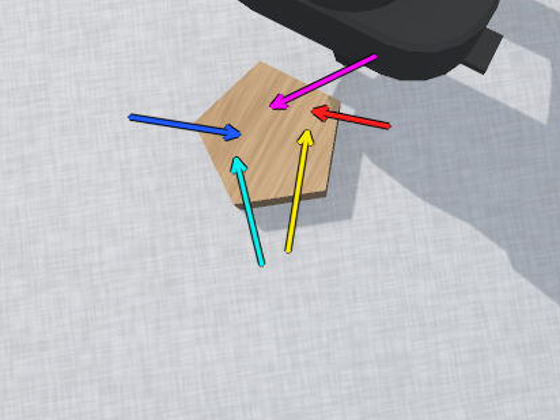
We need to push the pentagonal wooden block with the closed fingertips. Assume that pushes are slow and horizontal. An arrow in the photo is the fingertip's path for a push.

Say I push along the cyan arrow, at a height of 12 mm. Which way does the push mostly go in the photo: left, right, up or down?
up

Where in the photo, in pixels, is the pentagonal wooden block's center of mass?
(273, 140)

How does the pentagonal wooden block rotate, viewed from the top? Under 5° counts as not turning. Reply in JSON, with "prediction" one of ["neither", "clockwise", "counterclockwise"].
{"prediction": "clockwise"}
